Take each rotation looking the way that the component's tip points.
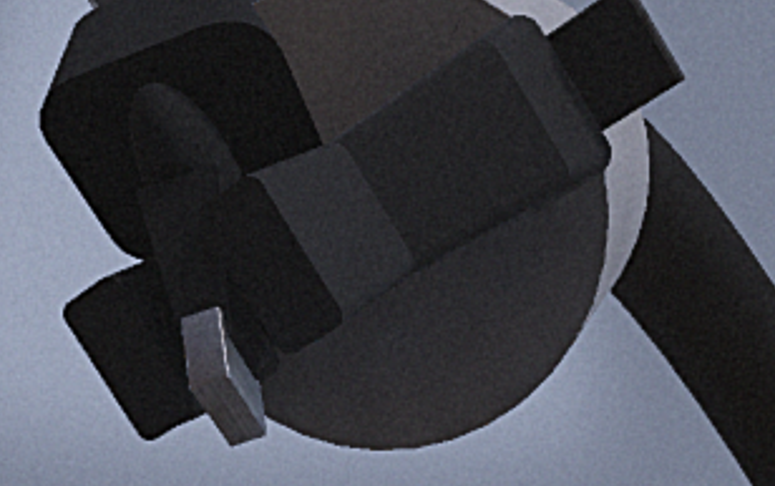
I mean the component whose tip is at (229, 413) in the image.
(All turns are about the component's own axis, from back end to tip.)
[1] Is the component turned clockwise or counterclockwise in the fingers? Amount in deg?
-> Counterclockwise, 20°
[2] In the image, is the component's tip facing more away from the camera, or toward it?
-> Toward
